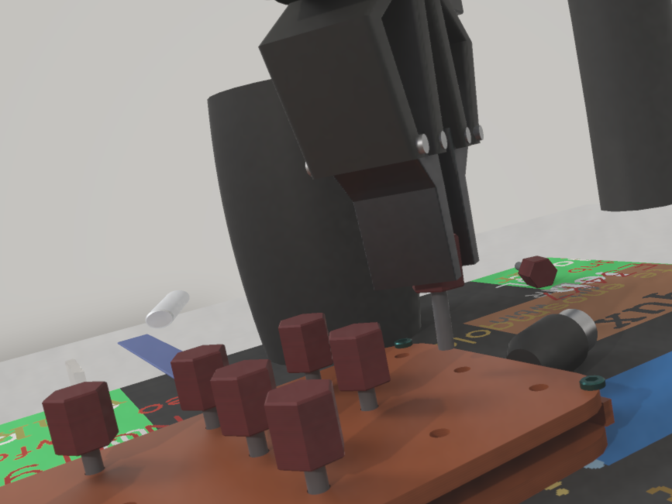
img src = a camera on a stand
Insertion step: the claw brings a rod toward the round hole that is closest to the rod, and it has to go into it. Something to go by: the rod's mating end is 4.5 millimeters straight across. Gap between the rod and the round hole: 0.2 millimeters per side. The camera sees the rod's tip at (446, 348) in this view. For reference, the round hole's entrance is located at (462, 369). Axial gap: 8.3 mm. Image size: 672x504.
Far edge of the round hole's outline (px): (461, 367)
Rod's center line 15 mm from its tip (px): (439, 295)
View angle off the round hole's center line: 72°
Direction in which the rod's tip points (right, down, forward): [0.14, 0.98, 0.11]
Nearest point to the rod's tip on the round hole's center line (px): (457, 341)
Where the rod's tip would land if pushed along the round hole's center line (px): (451, 376)
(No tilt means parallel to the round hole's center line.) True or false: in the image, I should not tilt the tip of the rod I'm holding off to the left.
True
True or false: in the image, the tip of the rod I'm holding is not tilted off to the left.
False
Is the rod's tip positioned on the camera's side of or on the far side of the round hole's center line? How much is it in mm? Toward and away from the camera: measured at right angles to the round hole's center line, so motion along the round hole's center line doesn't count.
Camera's side, 4.8 mm
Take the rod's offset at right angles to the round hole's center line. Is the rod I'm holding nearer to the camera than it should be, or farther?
It's nearer than it should be.
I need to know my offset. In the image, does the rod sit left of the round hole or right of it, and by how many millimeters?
Left of it, 3.3 mm
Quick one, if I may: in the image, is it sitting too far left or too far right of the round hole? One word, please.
left
